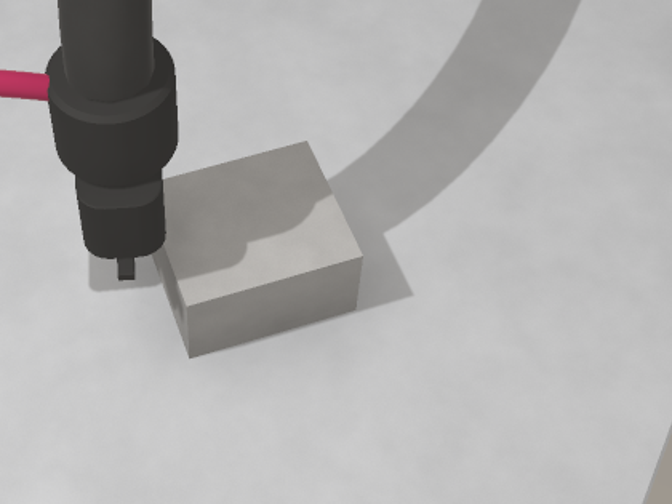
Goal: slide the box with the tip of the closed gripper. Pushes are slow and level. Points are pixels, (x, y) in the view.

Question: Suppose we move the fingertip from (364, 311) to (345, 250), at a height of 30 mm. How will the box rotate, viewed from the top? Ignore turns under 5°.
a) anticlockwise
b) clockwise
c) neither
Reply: a
